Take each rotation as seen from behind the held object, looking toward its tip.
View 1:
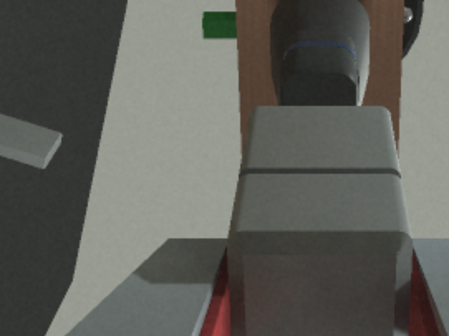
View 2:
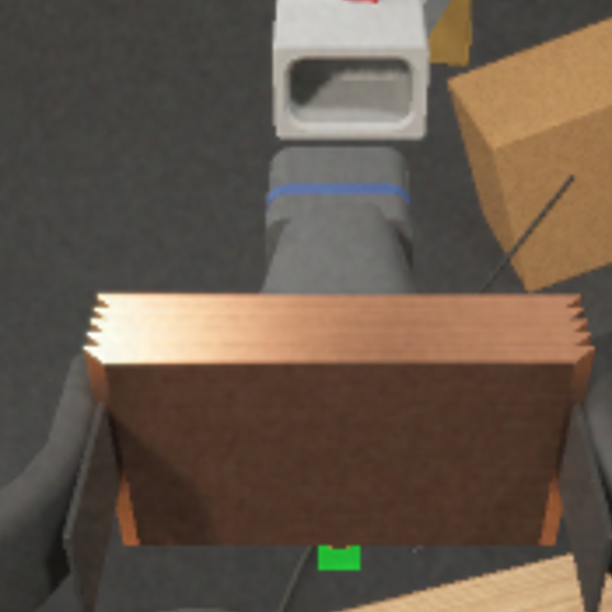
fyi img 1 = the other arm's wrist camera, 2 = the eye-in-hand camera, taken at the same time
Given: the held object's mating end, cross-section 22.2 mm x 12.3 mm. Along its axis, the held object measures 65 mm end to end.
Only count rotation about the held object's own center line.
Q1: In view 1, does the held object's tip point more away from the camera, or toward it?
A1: toward
